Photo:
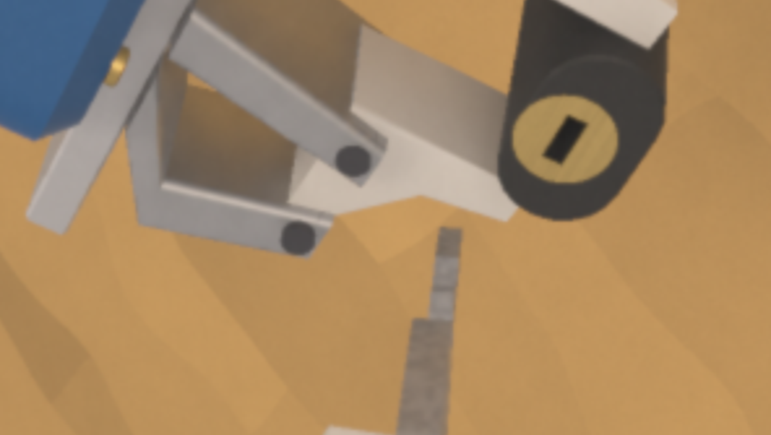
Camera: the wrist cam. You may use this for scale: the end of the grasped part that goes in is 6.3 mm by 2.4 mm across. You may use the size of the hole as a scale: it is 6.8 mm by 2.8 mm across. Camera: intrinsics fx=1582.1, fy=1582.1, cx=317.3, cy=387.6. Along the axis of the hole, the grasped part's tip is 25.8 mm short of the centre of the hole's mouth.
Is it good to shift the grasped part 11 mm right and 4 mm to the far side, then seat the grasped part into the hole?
No. Tilt the grasped part's tail end 3° left and 6° to the far side, pivoting on its leading end. Turn it 23° clockwise, as seen from its tail end. Then make that move, and slide it straight in.
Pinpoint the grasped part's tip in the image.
[450, 235]
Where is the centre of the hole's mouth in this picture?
[564, 139]
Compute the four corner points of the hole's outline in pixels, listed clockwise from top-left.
[567, 113], [589, 123], [561, 165], [541, 155]
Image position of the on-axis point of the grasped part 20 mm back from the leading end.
[438, 343]
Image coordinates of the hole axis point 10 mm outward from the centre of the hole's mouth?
[558, 189]
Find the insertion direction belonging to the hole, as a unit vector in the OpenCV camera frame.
[0.18, -0.68, 0.71]
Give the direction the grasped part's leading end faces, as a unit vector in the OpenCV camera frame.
[0.13, -0.60, 0.79]
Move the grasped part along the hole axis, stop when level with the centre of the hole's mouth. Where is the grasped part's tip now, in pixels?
[476, 102]
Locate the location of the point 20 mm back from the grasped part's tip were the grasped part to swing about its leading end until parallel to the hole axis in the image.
[426, 360]
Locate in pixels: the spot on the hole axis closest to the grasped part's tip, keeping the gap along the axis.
[548, 275]
